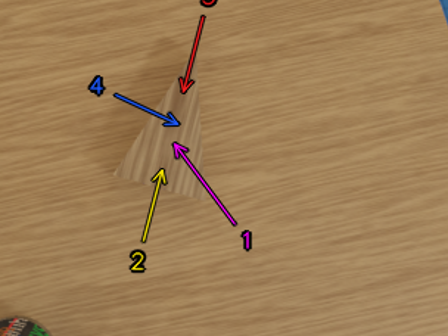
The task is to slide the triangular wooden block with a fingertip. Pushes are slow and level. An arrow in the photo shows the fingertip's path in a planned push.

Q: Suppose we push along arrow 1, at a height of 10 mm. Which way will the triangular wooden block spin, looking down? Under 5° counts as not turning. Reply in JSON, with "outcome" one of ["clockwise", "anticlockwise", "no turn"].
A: {"outcome": "clockwise"}
